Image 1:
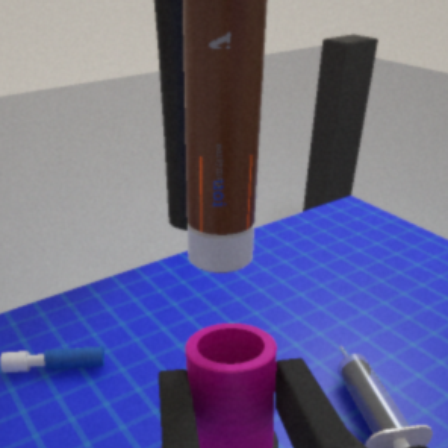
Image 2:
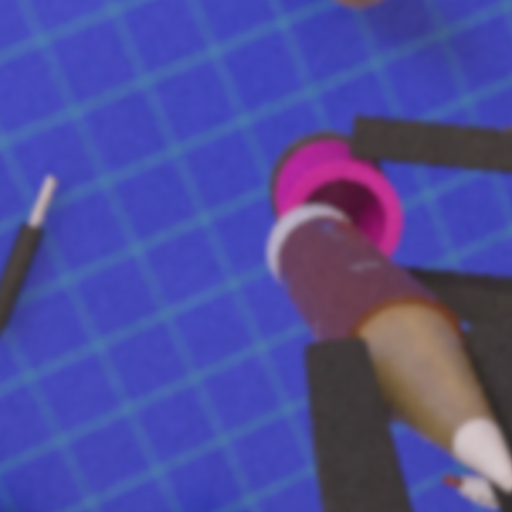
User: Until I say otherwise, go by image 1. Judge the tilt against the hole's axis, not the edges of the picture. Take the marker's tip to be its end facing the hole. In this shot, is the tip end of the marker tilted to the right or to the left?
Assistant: It's tilted to the left.
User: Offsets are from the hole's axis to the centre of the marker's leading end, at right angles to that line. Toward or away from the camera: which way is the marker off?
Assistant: Away from the camera
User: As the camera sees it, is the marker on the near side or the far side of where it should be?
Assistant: the far side
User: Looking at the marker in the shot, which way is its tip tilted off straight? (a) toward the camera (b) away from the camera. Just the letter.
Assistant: b
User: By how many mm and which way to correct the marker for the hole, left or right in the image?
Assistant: 2.3 mm right
